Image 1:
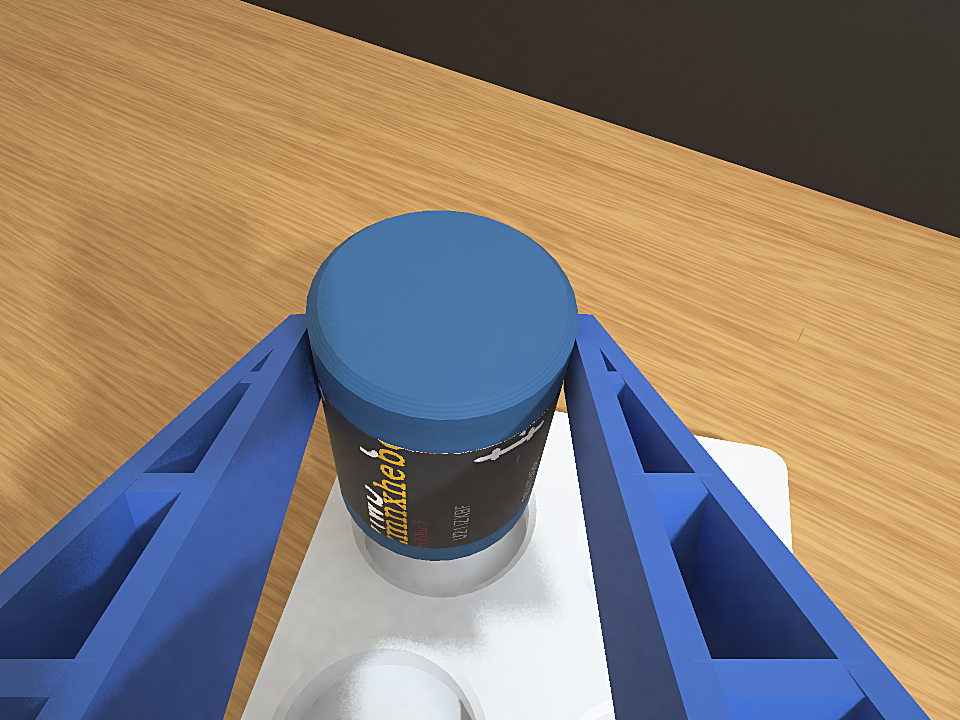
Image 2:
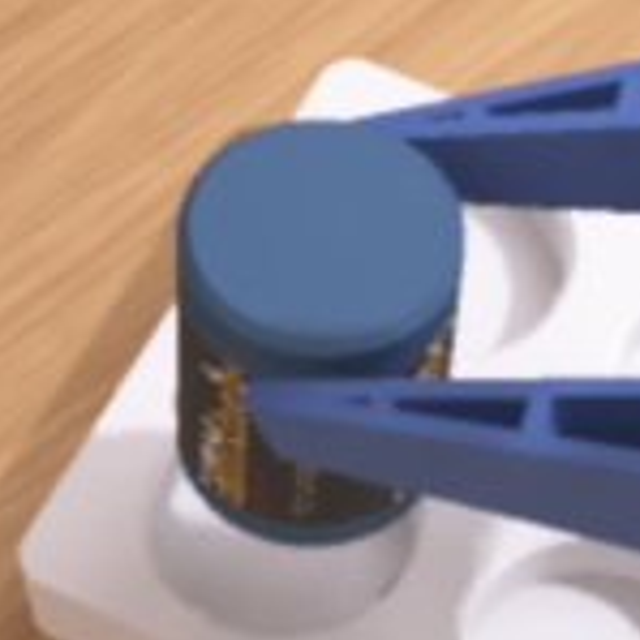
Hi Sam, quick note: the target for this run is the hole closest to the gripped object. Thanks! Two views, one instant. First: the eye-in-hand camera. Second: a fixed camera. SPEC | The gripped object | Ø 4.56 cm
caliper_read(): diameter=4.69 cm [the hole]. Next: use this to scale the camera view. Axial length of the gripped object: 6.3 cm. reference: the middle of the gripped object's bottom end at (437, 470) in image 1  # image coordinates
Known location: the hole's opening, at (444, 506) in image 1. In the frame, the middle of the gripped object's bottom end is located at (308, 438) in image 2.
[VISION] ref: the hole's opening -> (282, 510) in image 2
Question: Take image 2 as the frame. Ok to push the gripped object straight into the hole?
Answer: Not yet. Swing the gripped object's upper end 5° left and 3° to the near side, pivoting on its bottom. Move the gripped object 5.8 mm left and 2.4 mm to the far side. Then slide it straight in.
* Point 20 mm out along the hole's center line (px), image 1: (440, 469)
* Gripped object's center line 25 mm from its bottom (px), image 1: (439, 415)
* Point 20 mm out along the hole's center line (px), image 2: (276, 456)
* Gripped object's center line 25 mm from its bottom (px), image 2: (313, 358)
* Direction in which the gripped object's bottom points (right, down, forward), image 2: [-0.06, 0.56, 0.83]
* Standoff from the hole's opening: 29.9 mm
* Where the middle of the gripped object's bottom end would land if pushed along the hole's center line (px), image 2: (315, 518)
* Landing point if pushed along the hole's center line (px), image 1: (442, 527)

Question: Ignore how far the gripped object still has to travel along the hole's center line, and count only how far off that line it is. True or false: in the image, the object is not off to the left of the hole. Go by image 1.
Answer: False
